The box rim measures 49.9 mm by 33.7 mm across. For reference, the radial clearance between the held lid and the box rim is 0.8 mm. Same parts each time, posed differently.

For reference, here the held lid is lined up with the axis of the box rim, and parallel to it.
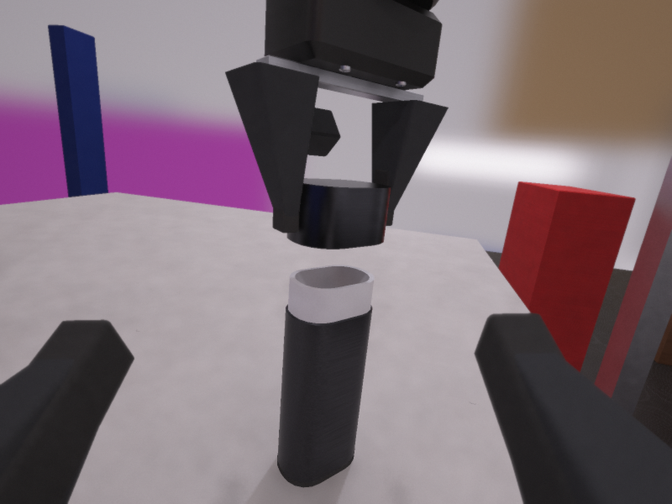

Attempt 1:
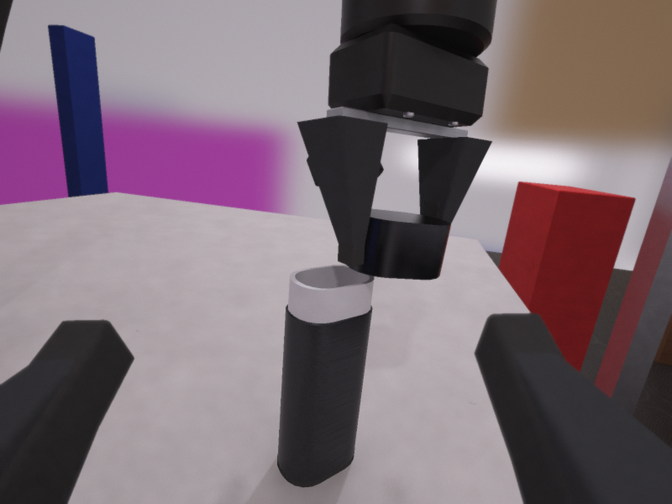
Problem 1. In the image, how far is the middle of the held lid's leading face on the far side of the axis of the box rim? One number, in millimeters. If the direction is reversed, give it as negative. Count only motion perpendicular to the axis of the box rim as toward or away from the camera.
8.2
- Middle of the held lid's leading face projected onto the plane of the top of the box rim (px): [390, 278]
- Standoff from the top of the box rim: 6.7 mm

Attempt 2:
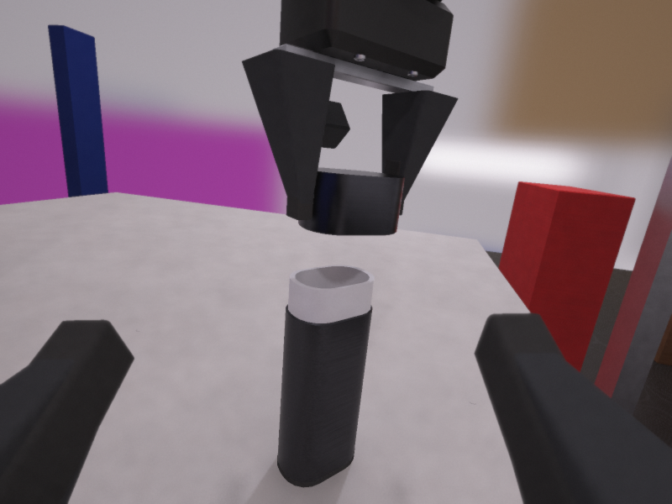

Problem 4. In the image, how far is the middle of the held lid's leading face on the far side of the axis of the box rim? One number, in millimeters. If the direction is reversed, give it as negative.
5.0
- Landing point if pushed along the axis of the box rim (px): [343, 274]
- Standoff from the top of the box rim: 28.1 mm

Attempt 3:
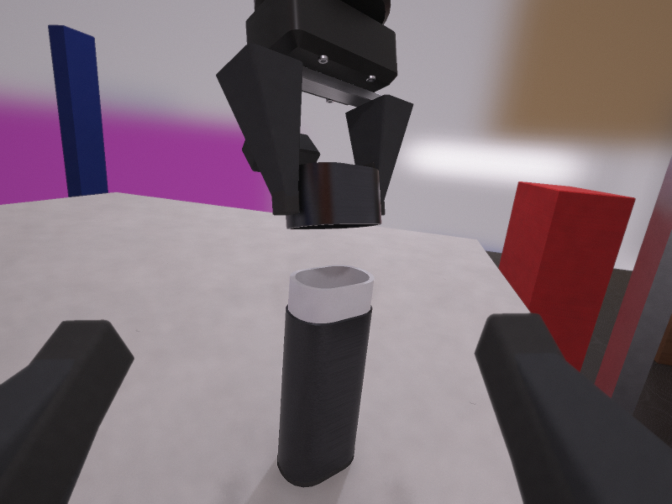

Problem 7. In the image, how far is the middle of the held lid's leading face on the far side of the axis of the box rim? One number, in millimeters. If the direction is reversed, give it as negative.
3.2
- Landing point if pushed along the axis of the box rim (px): [331, 274]
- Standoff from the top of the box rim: 27.9 mm

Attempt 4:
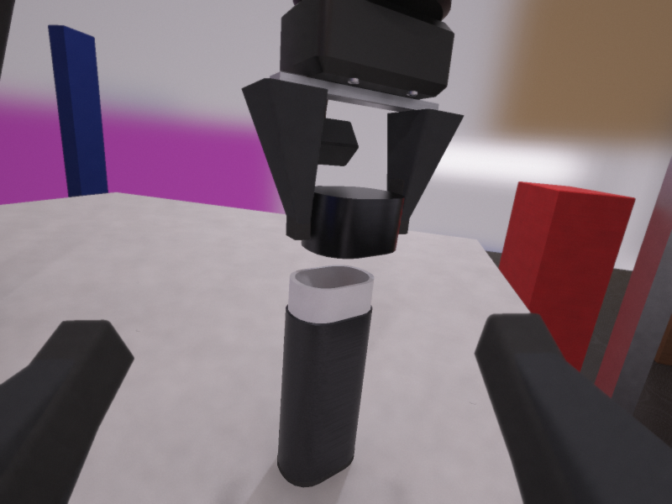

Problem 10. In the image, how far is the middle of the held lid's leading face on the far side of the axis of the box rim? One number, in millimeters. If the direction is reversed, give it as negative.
2.0
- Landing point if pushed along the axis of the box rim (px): [346, 276]
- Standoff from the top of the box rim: 18.2 mm

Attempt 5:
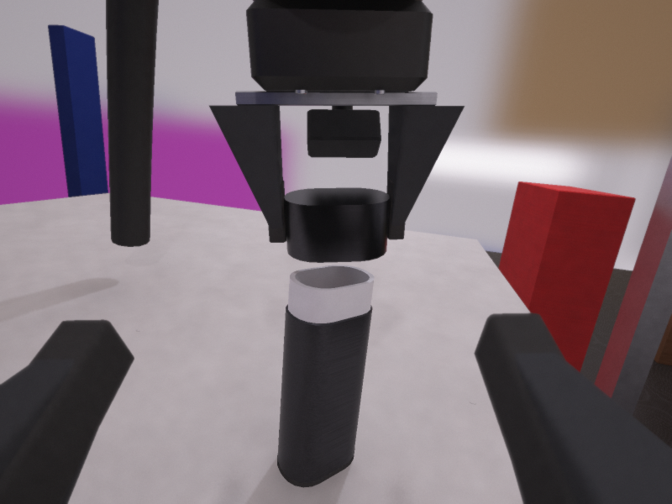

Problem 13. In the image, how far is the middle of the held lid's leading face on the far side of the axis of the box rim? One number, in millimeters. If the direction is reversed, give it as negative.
2.8
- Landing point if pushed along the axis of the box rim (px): [334, 274]
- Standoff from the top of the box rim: 15.8 mm

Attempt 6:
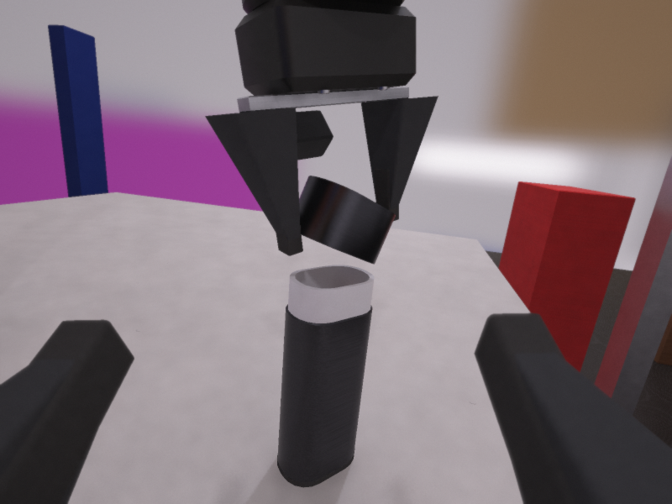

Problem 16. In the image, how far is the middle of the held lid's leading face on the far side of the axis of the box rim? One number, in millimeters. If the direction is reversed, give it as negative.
2.4
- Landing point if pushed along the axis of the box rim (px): [329, 274]
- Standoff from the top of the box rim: 16.7 mm

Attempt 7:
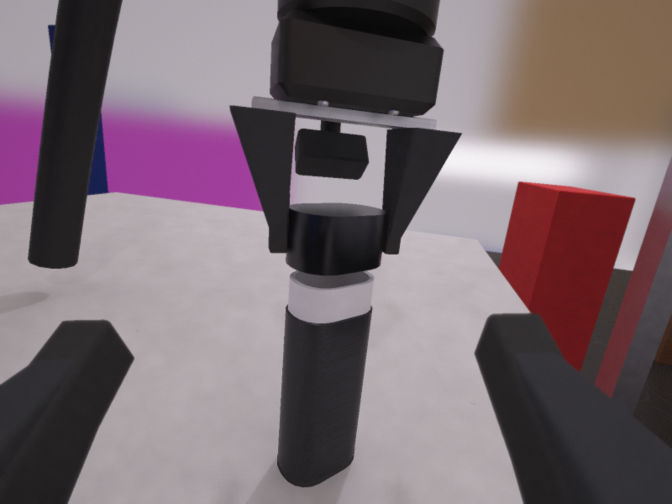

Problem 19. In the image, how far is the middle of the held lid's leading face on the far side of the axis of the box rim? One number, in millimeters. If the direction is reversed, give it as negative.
0.7
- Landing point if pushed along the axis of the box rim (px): [333, 275]
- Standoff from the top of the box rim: 8.4 mm
